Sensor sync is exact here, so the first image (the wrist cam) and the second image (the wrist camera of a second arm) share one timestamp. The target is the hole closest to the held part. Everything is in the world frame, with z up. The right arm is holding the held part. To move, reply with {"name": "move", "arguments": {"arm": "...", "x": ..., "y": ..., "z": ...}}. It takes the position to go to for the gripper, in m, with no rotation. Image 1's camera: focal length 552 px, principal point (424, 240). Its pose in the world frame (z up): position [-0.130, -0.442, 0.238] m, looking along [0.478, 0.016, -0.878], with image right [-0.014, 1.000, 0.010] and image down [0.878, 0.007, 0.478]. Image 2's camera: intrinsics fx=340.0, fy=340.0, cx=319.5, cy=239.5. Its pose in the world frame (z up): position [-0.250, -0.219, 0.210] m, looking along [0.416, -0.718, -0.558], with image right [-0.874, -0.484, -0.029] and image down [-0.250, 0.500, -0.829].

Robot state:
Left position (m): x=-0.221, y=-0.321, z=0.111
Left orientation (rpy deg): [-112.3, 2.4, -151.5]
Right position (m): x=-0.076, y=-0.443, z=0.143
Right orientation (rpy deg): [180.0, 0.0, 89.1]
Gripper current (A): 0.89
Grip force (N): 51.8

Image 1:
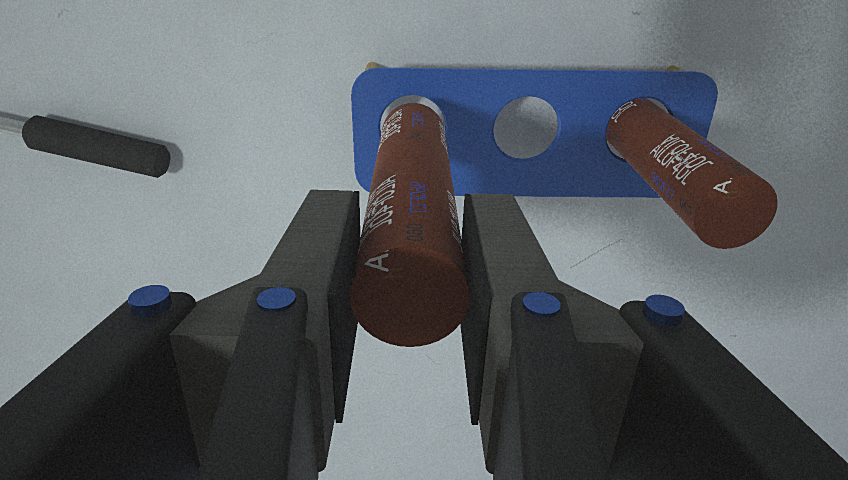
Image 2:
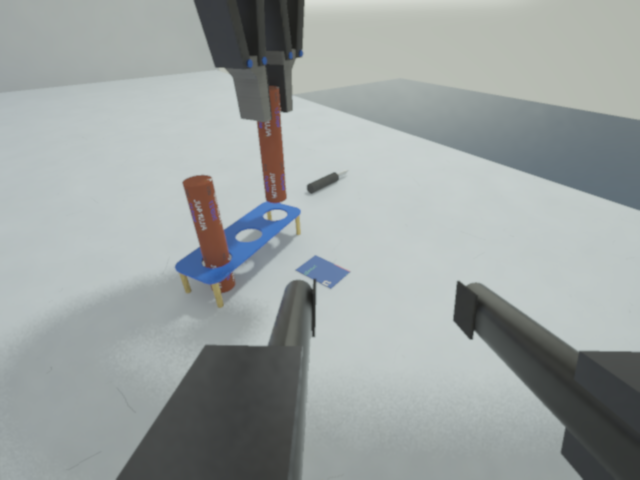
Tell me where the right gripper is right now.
x=-0.076, y=-0.443, z=0.143
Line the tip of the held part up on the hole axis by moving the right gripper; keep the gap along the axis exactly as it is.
{"name": "move", "arguments": {"arm": "right", "x": -0.072, "y": -0.443, "z": 0.143}}
